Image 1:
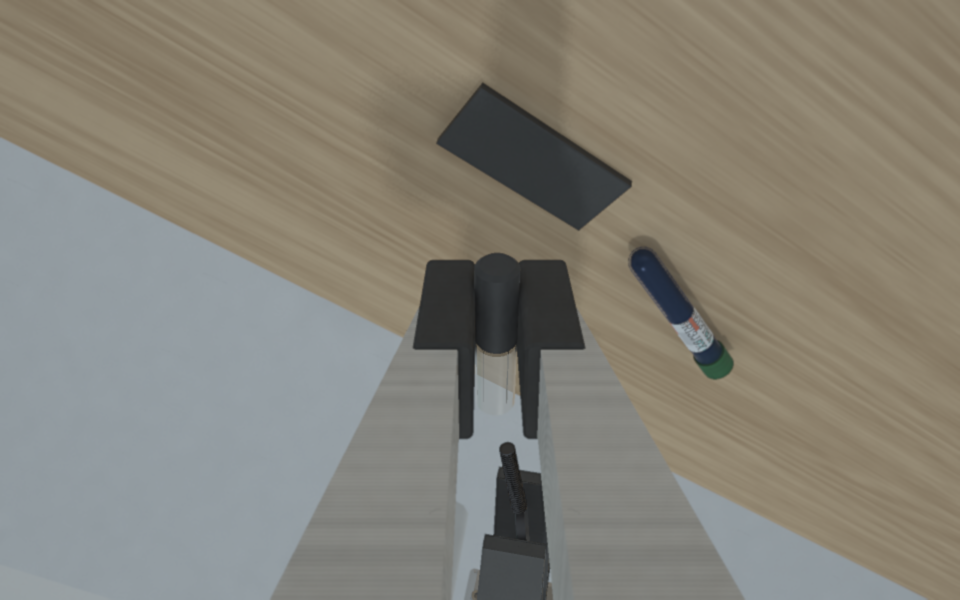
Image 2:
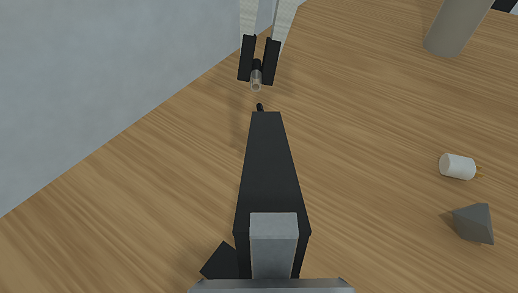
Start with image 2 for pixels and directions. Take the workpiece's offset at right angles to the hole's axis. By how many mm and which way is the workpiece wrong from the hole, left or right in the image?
2.6 mm right

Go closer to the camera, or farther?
Closer.

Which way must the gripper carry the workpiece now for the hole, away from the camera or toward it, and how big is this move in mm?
Toward the camera, 1.9 mm.

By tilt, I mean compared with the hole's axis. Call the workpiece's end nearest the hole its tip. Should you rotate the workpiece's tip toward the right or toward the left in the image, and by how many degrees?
Toward the right, 8.9°

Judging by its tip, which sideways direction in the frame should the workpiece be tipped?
Right

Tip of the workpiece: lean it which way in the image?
Right
